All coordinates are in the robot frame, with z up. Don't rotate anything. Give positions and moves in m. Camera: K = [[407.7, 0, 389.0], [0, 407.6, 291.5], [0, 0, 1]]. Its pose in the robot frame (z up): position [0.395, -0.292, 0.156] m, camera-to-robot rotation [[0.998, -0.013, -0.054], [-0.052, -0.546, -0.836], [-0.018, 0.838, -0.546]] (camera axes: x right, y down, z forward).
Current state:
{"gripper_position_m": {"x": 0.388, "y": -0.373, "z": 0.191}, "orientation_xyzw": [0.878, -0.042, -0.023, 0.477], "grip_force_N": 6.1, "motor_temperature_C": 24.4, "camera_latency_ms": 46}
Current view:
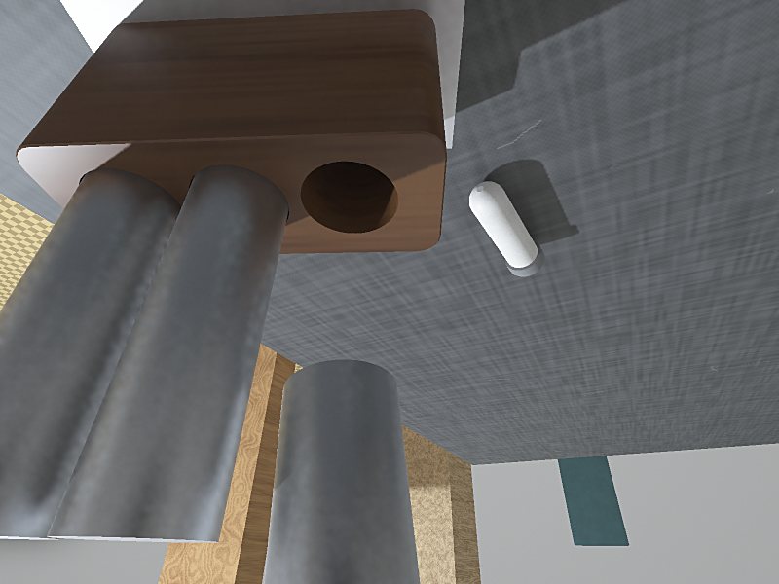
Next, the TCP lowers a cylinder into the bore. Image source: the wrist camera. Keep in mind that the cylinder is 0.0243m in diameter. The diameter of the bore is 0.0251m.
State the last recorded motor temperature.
24.4 C
